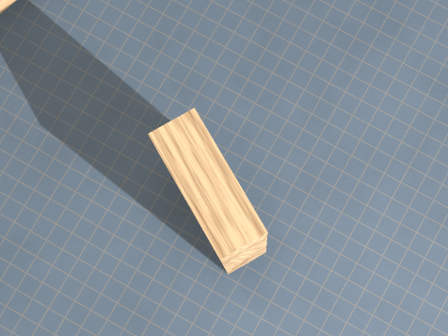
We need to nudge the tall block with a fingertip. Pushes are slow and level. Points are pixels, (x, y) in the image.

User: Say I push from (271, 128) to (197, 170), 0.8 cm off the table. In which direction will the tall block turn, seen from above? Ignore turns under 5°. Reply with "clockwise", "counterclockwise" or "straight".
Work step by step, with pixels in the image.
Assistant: In the image, it goes mostly left.
The center of mass is at (212, 199). Projected to the push's height, it's at (216, 210).
The push's line passes above the center of mass.
Pushing left, above the center of mass, turns it counterclockwise.
Answer: counterclockwise
